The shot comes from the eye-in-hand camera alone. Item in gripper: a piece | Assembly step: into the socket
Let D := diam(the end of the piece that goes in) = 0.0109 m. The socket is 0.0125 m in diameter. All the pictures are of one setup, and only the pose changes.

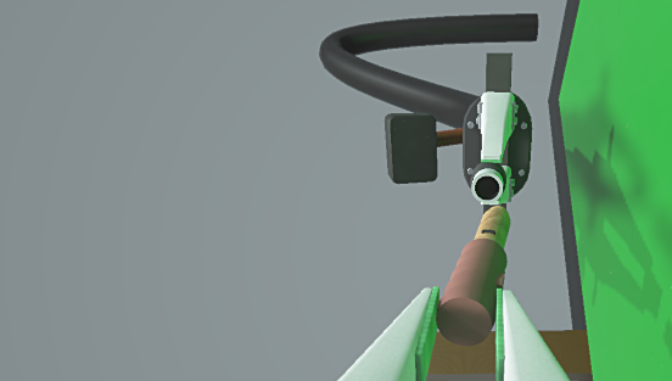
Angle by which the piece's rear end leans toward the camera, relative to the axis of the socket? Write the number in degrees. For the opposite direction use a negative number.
-1
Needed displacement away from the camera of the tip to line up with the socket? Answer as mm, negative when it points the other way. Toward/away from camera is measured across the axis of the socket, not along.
-10.3

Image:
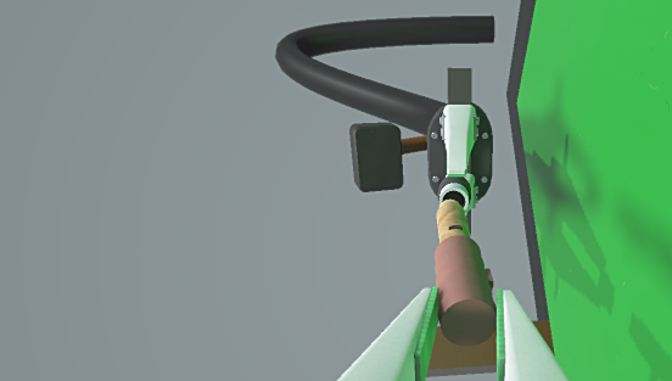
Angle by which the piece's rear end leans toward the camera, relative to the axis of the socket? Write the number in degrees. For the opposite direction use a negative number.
-2
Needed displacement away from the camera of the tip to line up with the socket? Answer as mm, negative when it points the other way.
3.2

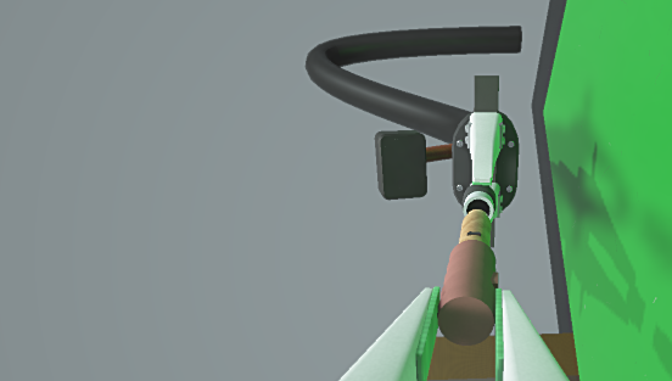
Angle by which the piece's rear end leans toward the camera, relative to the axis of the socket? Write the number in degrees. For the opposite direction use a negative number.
0
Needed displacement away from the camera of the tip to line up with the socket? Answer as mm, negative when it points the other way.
0.0

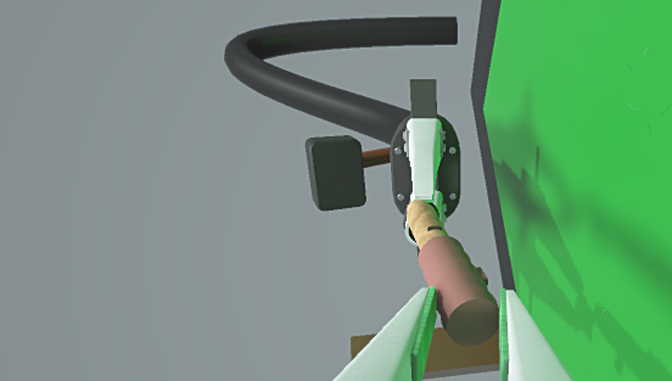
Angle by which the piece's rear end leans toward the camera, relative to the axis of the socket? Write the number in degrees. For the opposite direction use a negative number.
-1
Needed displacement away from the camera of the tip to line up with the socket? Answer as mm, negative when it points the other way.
11.2

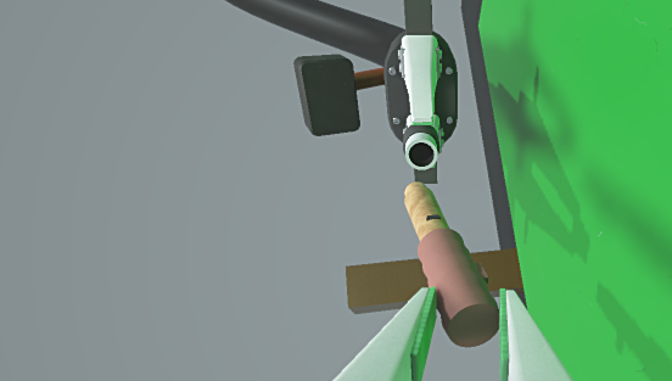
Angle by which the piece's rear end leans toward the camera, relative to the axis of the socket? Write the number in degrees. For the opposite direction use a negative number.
1
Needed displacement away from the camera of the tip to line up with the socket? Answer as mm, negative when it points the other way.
-11.5

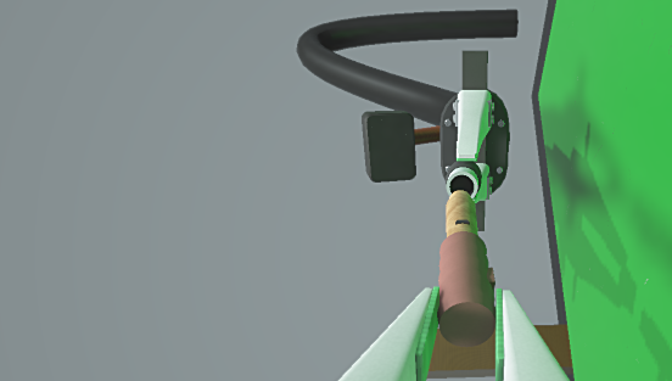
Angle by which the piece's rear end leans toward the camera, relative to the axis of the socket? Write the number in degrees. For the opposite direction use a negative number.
-4
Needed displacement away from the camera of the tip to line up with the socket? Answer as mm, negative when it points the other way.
-3.7

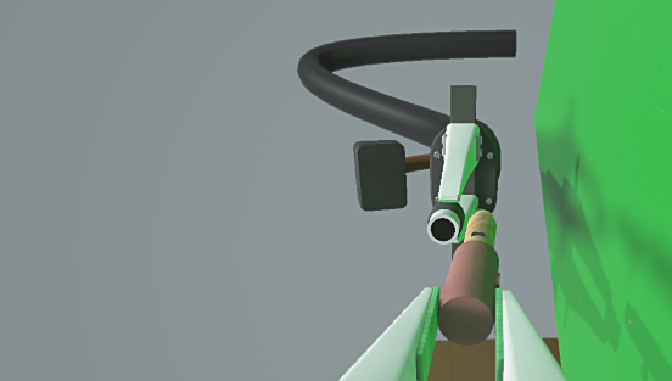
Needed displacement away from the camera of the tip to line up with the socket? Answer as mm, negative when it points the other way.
10.3
